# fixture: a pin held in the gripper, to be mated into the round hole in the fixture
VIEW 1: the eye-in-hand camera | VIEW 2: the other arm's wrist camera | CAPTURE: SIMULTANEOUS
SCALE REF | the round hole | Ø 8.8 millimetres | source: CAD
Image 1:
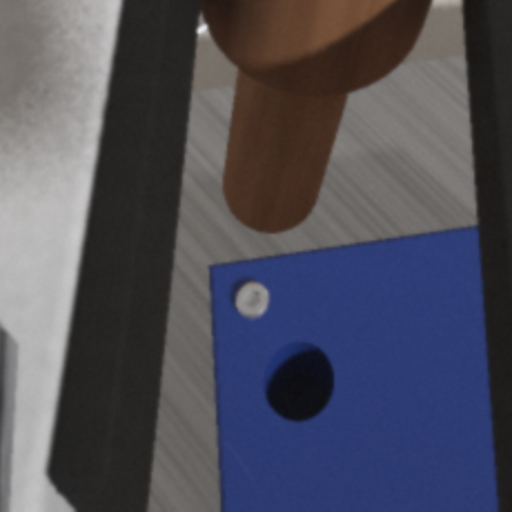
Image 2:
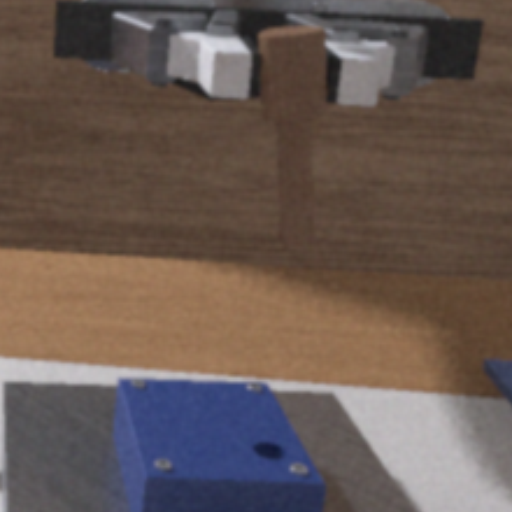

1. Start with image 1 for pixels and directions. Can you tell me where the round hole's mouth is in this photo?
(299, 380)
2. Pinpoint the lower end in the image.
(271, 182)
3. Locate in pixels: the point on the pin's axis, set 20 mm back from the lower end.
(294, 77)
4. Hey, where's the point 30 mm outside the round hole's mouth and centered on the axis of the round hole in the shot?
(288, 305)
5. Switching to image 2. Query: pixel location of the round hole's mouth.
(269, 450)
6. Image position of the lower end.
(297, 241)
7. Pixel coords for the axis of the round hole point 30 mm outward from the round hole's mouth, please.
(282, 349)
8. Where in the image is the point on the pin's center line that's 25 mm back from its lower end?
(294, 145)
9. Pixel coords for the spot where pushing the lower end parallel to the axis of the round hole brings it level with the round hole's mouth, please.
(270, 452)
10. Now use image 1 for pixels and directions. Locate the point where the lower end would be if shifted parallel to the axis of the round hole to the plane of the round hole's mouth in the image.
(297, 371)
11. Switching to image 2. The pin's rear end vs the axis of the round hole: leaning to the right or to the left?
Left
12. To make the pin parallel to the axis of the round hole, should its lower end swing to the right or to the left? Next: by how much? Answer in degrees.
Left, 7.8°
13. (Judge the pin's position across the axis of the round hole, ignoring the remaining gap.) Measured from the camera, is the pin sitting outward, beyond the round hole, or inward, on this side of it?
Inward
